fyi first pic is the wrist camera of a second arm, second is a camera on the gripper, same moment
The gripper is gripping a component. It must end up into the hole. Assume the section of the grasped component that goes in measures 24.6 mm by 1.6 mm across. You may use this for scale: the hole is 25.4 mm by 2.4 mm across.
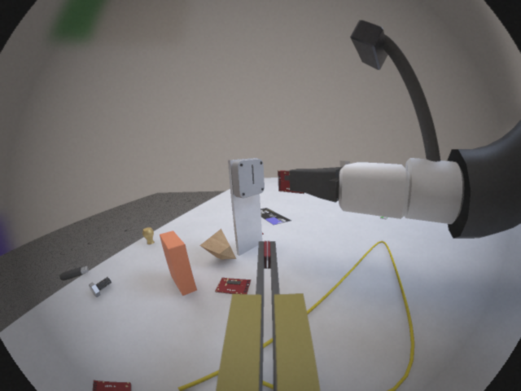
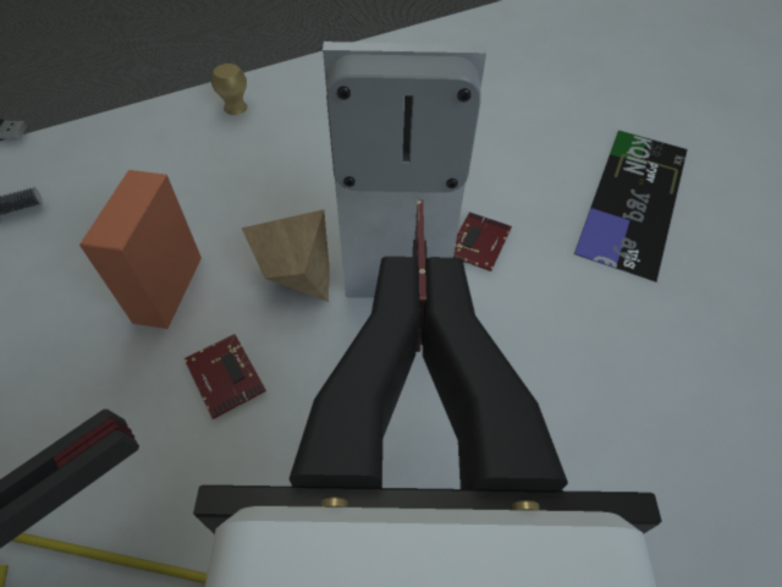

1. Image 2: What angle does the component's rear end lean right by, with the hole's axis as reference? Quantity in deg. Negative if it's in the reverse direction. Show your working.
Leading end at x=417, y=230
30 mm back along its center line: x=419, y=316
If it were straight, that would be at x=419, y=316
The difference has a component of 0.0 px left
At about 3.87 px/mm, that's 0.0 / 3.87 = 0.0 mm
Its rear end leans asin(0.0 / 30) = 0° that way
Final answer: 0
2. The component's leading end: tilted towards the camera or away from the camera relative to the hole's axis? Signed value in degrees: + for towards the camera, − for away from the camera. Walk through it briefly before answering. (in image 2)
Leading end at x=417, y=230
30 mm back along its center line: x=419, y=316
If it were straight, that would be at x=419, y=316
The difference has a component of 0.0 px towards the camera
At about 2.15 px/mm, that's 0.0 / 2.15 = 0.0 mm
Its rear end leans asin(0.0 / 30) = 0° that way
Final answer: 0
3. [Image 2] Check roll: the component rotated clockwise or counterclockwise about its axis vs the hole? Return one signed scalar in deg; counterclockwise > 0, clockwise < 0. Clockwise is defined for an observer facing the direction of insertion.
0
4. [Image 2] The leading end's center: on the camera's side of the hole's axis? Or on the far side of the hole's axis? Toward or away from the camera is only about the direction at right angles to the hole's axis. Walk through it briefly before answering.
Image 2: leading end at x=417, y=230, hole at x=407, y=131
Image 1: leading end at x=278, y=180, hole at x=253, y=174
Let g be the gap along the axis, d the offset away from image 2's camera, and s the offset to the right in image 2
s ≈ 2.8 mm
In image 2 it looks 27.6 mm out along the axis: 0.61 g + 0.79 d - 0.01 s = 27.6
In image 1 it looks 6.2 mm across the axis (down is positive): 0.98 d - 0.19 s = 6.2
Solving: g = 36.4 mm, d = 6.9 mm
Final answer: far side
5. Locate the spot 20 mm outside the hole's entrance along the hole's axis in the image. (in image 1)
x=265, y=175
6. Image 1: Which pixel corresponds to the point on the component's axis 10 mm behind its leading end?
x=285, y=181
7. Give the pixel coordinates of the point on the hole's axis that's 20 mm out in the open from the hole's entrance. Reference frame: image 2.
x=407, y=173
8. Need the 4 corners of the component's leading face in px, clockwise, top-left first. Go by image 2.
x=417, y=199, x=423, y=199, x=418, y=257, x=413, y=257
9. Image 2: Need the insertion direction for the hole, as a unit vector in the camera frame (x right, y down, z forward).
[0.01, -0.81, 0.59]
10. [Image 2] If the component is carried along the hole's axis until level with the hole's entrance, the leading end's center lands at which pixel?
x=416, y=148
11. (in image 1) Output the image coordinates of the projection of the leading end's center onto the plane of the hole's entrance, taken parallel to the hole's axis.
x=255, y=179
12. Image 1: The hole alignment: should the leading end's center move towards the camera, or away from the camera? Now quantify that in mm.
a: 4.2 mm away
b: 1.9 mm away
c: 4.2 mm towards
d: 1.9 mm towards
c
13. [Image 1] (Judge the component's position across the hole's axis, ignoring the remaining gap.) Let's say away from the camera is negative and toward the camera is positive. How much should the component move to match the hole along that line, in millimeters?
+4.2 mm
